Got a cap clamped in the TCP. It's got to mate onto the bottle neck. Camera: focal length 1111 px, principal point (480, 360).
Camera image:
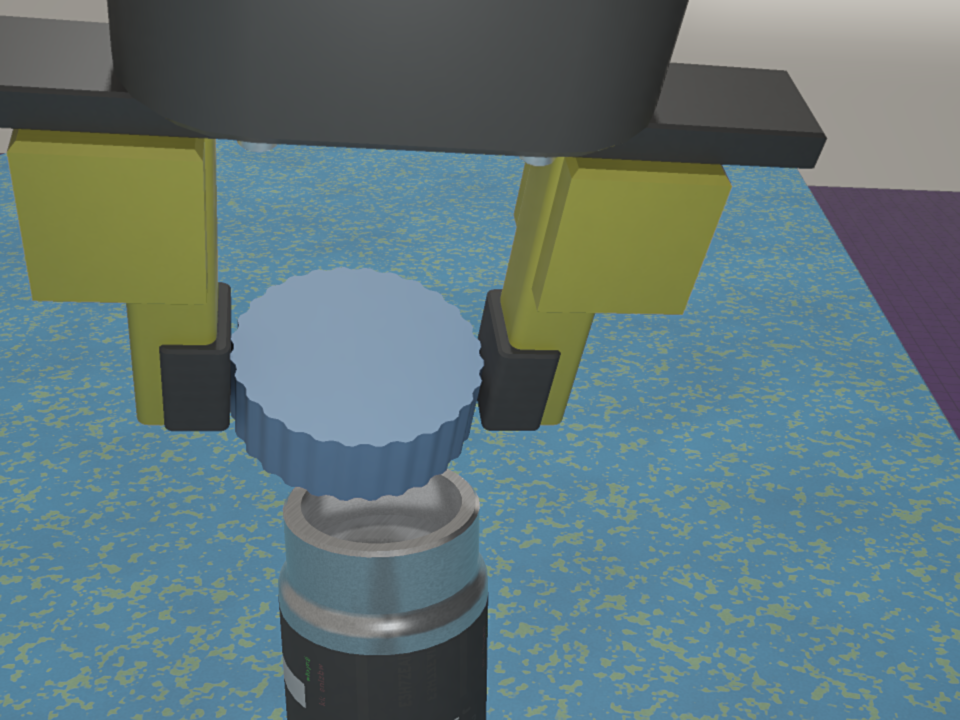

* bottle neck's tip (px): (381, 500)
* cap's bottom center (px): (353, 405)
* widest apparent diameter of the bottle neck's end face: 189 px
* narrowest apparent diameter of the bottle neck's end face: 93 px
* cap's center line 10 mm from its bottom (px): (357, 364)
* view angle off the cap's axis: 42°
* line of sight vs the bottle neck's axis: 61°
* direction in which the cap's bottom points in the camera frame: [-0.15, 0.70, 0.70]
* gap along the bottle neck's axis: 19.1 mm
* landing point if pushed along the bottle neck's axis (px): (356, 501)
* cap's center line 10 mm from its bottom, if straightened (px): (351, 351)

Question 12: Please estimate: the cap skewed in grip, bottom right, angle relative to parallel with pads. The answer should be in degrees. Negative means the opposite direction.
0

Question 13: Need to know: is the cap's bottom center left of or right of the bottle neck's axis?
left

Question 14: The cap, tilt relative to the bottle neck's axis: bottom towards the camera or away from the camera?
away

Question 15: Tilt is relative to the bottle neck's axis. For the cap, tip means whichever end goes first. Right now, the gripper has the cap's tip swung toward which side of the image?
Left

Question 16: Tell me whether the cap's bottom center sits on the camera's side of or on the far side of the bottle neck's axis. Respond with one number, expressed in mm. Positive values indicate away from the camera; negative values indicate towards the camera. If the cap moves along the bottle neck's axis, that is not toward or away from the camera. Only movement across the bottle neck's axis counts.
-0.1
